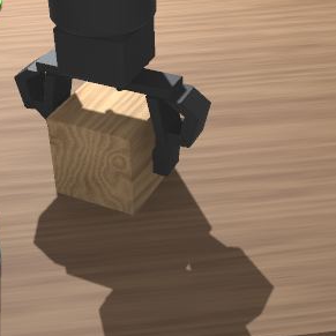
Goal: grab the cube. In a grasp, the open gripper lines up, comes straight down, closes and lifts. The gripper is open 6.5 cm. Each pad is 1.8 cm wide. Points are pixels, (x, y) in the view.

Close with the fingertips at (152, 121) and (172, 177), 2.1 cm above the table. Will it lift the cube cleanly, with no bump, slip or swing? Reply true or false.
false
